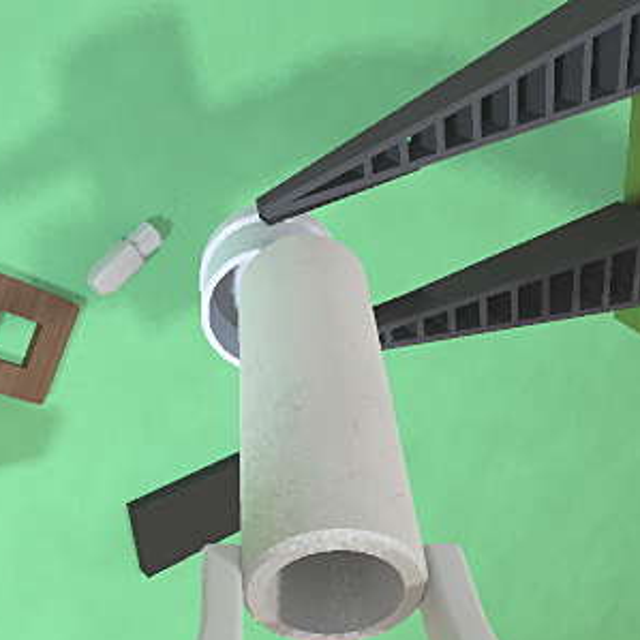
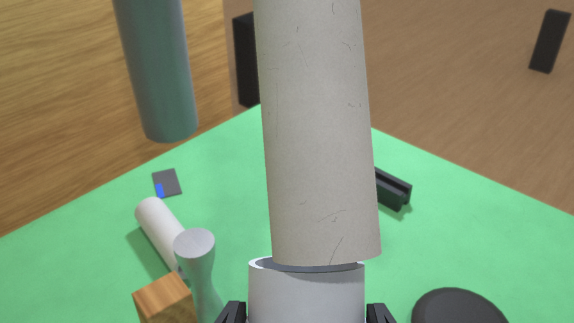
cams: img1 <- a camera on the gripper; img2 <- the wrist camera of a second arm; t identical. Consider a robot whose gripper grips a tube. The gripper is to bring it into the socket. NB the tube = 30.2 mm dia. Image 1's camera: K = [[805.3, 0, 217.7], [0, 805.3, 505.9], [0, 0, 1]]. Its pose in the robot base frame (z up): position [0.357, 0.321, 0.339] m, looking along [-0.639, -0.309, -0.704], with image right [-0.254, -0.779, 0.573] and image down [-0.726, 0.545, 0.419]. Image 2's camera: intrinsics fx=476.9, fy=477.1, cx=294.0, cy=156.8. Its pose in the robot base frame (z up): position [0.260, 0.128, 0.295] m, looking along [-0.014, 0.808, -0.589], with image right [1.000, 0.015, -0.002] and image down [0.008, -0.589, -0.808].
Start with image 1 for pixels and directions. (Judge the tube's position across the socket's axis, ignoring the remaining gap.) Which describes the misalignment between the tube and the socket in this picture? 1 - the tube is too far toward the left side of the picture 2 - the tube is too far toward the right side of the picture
2

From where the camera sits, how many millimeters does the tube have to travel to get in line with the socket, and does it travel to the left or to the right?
8.0 mm, to the left

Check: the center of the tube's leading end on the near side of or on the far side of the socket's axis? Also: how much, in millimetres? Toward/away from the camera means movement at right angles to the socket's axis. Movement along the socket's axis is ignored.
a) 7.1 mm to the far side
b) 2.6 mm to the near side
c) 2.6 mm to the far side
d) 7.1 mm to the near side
d

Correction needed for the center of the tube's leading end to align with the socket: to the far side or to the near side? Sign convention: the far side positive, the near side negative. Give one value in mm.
7.1

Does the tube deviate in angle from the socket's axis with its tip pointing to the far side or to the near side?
Near side

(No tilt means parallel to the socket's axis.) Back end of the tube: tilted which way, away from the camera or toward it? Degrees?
Away from the camera, 5°

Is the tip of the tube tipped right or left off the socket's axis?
Left

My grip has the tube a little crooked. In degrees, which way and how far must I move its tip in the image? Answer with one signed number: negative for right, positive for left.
-2°

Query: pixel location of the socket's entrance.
(269, 314)

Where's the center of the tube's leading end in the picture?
(302, 293)

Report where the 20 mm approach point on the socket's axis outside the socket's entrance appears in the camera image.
(269, 357)

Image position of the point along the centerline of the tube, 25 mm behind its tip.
(309, 356)

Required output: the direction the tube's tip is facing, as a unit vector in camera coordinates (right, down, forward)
[0.01, -0.73, 0.68]

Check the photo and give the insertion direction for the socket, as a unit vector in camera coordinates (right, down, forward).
[0.05, -0.67, 0.74]

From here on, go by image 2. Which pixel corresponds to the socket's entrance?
(306, 262)

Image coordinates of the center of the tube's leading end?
(326, 255)

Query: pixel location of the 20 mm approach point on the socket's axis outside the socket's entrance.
(306, 194)

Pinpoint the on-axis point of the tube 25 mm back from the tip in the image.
(319, 165)

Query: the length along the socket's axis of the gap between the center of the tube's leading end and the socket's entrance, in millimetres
3.6 mm

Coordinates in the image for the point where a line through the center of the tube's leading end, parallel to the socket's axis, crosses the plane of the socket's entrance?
(326, 268)

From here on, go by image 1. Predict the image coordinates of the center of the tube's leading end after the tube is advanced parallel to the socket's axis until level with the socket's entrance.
(302, 286)
